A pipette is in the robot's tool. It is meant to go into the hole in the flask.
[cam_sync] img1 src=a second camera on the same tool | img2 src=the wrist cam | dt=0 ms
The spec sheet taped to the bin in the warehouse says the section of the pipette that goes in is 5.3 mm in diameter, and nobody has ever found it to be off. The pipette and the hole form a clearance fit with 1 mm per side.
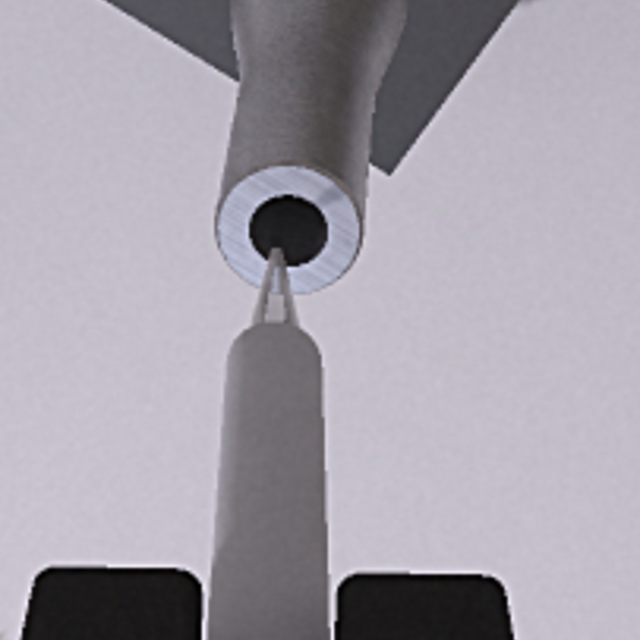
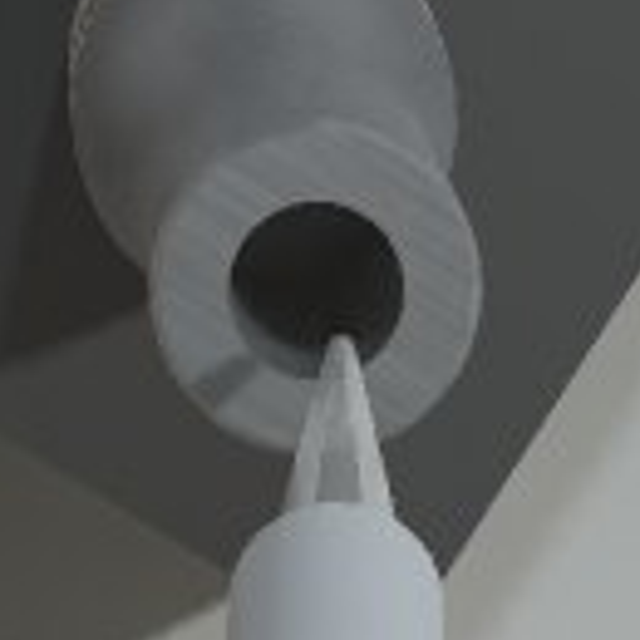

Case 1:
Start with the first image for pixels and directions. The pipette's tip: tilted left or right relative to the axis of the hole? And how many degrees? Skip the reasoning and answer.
2 deg left
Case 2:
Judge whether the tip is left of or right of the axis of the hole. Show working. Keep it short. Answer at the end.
Tip at (276, 252), hole at (288, 231)
Gap along the axis ≈ 6.4 mm
Pushed straight in, it lands at (281, 218)
Its miss has a component of 9.0 px left
Scale that way ≈ 11.07 px/mm
Offset = 9.0 / 11.07 = 0.8 mm
Final answer: left
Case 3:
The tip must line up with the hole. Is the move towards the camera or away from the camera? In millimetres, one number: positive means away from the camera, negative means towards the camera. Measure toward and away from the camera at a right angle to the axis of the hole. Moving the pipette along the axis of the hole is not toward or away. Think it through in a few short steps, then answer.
Tip at (276, 252), hole at (288, 231)
Gap along the axis ≈ 6.4 mm
Pushed straight in, it lands at (281, 218)
Its miss has a component of 11.5 px towards the camera
Scale that way ≈ 9.97 px/mm
Offset = 11.5 / 9.97 = 1.2 mm
Final answer: +1.2
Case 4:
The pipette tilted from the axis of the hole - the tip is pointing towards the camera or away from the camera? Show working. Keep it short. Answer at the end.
Tip at (276, 252)
50 mm back along its center line: (271, 494)
If it were straight, that would be at (229, 594)
The difference has a component of 98.3 px towards the camera
At about 11.64 px/mm, that's 98.3 / 11.64 = 8.4 mm
Its tail end leans asin(8.4 / 50) = 10° that way, so its tip points away from the camera
Final answer: away
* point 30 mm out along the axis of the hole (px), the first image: (265, 408)
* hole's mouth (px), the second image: (316, 291)
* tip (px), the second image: (341, 348)
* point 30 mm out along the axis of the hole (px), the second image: (357, 428)
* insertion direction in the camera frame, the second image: [-0.04, -0.36, 0.93]
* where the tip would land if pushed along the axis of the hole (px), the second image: (332, 321)
